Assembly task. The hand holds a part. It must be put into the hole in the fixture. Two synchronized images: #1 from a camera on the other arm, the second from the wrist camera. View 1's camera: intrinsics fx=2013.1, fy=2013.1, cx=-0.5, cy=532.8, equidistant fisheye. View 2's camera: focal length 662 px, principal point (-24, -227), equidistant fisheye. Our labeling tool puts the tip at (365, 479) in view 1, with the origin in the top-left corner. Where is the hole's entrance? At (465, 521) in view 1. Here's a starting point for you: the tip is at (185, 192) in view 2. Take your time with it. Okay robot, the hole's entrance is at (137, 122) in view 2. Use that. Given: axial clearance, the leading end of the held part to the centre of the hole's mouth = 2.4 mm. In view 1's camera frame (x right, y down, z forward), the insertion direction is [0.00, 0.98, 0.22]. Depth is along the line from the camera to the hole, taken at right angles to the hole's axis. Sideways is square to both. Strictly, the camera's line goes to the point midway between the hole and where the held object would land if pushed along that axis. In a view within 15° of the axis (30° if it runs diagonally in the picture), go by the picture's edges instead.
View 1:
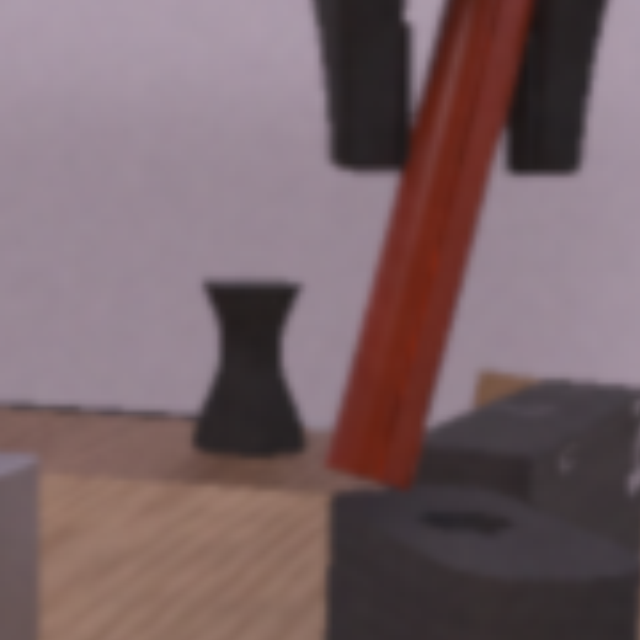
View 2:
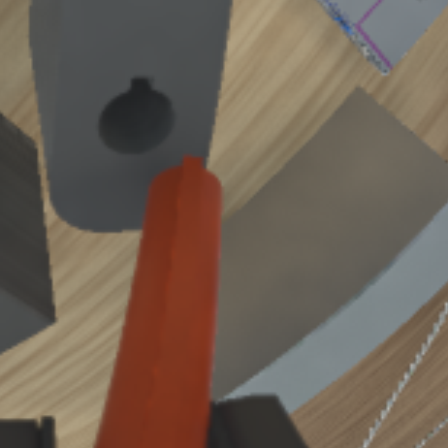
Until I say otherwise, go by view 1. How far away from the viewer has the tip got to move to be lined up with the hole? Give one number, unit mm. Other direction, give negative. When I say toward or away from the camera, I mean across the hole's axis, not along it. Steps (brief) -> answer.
View 1: tip at (365, 479), hole at (465, 521)
View 2: tip at (185, 192), hole at (137, 122)
Let g be the gap along the axis, d the offset away from view 1's camera, and s the offset to the right in view 1
s ≈ -9.8 mm
In view 1 it looks 3.5 mm out along the axis: 0.98 g + 0.21 d + 0.01 s = 3.5
In view 2 it looks 2.1 mm across the axis (right is positive): -0.76 d - 0.66 s = 2.1
Solving: g = 2.4 mm, d = 5.7 mm
Answer: -5.7

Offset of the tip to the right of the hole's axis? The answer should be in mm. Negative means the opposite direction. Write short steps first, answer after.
Tip at (365, 479), hole at (465, 521)
Gap along the axis ≈ 2.4 mm
Pushed straight in, it lands at (364, 504)
Its miss has a component of 101.5 px to the left
Scale that way ≈ 10.35 px/mm
Offset = 101.5 / 10.35 = 9.8 mm
Answer: -9.8

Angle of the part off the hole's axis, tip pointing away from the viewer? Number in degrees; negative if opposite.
-13

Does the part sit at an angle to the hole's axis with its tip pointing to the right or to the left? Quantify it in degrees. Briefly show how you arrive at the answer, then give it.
Tip at (365, 479)
30 mm back along its center line: (442, 185)
If it were straight, that would be at (375, 170)
The difference has a component of 67.4 px to the right
At about 10.29 px/mm, that's 67.4 / 10.29 = 6.6 mm
Its tail end leans asin(6.6 / 30) = 13° that way, so its tip points to the left
Answer: 13 degrees left
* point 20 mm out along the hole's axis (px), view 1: (474, 310)
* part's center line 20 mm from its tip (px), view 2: (170, 318)
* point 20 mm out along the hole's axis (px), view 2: (179, 226)
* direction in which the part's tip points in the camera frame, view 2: [0.31, -0.10, 0.94]
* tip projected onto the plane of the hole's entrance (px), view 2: (180, 181)

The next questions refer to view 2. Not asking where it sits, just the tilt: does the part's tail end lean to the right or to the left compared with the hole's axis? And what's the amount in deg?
18 degrees left

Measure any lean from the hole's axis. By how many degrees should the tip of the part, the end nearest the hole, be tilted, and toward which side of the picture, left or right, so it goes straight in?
18° to the left
